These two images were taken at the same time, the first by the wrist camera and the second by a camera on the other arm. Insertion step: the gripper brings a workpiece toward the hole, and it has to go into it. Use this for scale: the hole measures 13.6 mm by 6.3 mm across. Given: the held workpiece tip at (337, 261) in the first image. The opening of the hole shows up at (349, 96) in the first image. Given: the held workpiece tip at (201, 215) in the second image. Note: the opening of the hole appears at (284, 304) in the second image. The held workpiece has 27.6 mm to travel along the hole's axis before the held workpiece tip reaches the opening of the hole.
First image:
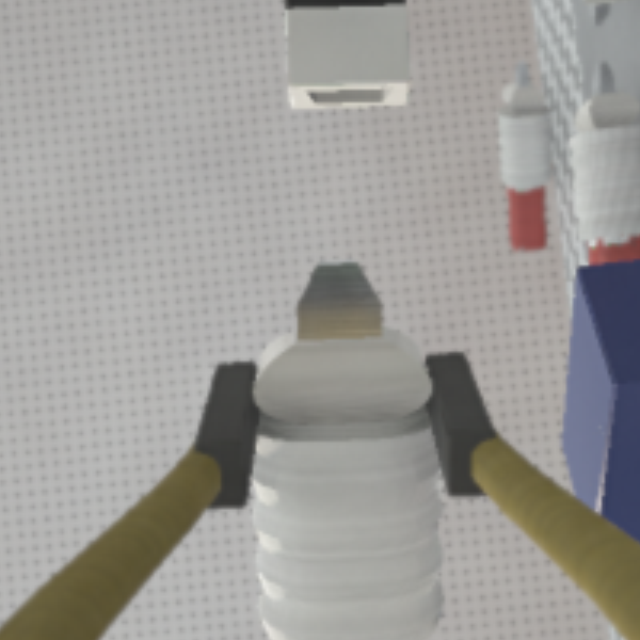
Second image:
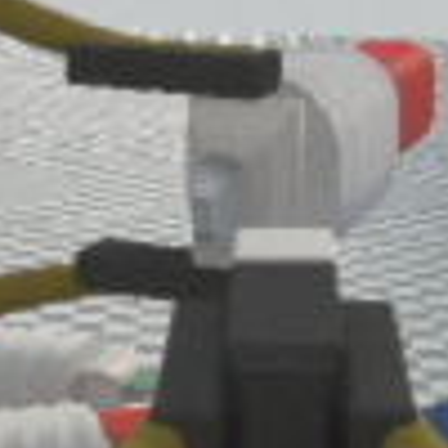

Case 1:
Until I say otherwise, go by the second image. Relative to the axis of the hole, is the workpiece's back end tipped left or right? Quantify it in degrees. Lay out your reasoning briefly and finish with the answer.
Tip at (201, 215)
50 mm back along its center line: (319, 137)
If it were straight, that would be at (217, 134)
The difference has a component of 102.1 px right
At about 6.11 px/mm, that's 102.1 / 6.11 = 16.7 mm
Its back end leans asin(16.7 / 50) = 20° that way, so its tip points left
Answer: Right, 20°
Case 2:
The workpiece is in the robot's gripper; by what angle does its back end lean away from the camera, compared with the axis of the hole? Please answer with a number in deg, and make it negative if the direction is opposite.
-2
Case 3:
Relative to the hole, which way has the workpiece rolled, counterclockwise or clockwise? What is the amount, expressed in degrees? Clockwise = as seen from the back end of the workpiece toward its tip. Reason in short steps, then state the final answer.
Across its tip, its midline runs from (201, 195) to (201, 236)
Matched to the hole, that would run from (201, 195) to (201, 236)
So it's rolled about 0°
Answer: 0°
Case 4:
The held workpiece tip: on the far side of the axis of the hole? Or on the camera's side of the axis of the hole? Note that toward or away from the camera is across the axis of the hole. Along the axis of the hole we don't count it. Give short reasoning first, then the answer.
The second image: tip at (201, 215), hole at (284, 304)
The first image: tip at (337, 261), hole at (349, 96)
Let g be the gap along the axis, d the offset away from the second image's camera, and s the offset to the right in the second image
s ≈ -11.3 mm
In the second image it looks 11.8 mm out along the axis: 0.32 g - 0.94 d - 0.09 s = 11.8
In the first image it looks 22.9 mm out along the axis: 0.95 g - 0.02 d + 0.31 s = 22.9
Solving: g = 27.8 mm, d = -2.0 mm
Answer: Camera's side
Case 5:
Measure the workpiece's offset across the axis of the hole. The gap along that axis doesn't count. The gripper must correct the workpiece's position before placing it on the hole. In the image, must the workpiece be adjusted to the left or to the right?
To the right
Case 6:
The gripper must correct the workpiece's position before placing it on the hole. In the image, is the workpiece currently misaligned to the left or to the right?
To the left
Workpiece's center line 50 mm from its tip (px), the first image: (350, 576)
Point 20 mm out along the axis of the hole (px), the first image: (355, 224)
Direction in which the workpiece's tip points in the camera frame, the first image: [-0.03, -0.96, -0.29]
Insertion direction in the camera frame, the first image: [-0.05, -1.00, 0.04]
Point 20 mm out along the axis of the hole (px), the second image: (284, 254)
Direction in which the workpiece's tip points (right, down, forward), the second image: [-0.32, 0.32, -0.89]
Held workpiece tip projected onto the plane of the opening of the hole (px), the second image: (189, 279)
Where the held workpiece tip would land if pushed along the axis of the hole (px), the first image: (328, 72)
